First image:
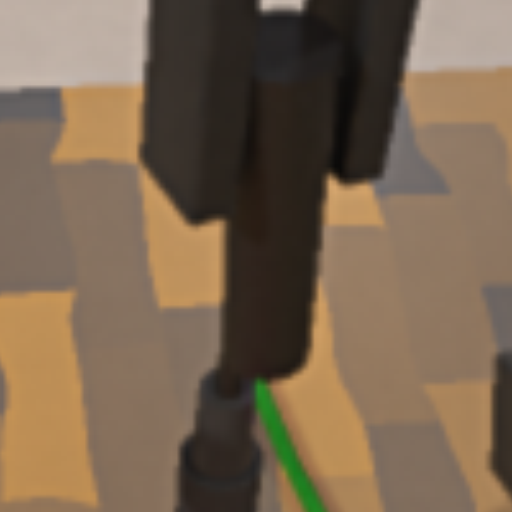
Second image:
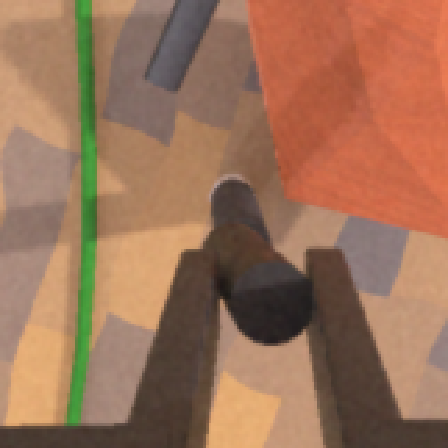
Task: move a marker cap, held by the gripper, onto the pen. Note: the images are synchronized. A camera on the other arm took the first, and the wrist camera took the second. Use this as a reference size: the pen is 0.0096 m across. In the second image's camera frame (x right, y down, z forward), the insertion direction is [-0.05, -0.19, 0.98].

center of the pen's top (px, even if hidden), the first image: [232, 339]
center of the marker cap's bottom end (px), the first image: [265, 348]
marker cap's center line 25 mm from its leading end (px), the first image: [273, 226]
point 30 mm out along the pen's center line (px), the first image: [248, 175]
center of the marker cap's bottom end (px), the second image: [232, 253]
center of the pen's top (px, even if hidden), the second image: [248, 271]
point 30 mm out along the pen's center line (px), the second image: [255, 309]
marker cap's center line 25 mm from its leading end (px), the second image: [247, 272]
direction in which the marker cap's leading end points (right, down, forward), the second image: [-0.13, -0.13, 0.98]
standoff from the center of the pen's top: 0.8 mm
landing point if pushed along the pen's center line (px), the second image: [232, 252]
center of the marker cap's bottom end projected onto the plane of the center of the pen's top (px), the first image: [265, 351]
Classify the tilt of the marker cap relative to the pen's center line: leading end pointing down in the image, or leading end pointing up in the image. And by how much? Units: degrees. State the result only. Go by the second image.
3 degrees down
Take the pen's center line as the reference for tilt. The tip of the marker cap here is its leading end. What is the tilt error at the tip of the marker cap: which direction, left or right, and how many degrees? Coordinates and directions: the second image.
Left, 5°
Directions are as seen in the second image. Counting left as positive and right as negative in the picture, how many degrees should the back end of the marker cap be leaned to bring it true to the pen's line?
5°
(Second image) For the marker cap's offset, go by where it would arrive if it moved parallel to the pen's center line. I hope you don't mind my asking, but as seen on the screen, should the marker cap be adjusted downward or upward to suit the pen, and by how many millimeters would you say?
Downward, 4.0 mm
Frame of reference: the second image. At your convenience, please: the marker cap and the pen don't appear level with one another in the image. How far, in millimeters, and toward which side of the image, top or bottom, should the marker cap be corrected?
Toward the bottom, 4.0 mm
